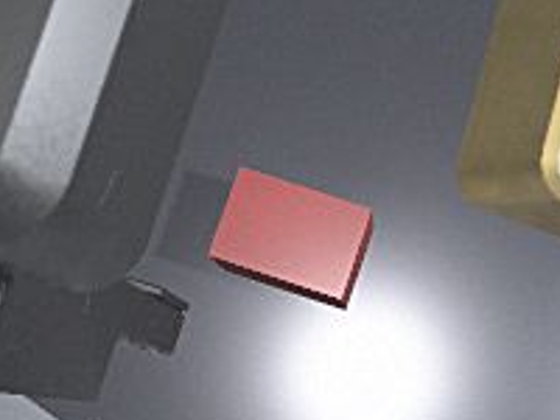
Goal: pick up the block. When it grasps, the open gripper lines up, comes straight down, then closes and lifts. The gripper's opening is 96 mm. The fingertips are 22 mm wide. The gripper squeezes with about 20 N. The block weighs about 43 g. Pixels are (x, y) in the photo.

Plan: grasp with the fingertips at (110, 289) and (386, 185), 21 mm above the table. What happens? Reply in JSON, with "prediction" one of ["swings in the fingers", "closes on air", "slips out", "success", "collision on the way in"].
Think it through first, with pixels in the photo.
Way in: clear.
The fingers overlap it by 15 mm from their tips.
Width at the pads: 52 mm
Once gripped, the pads press on it head-on.
Weight: about 43 g
Center of mass: (295, 241), 6 mm horizontally from the middle of where it's gripped
The pads can hold that.
Answer: {"prediction": "success"}
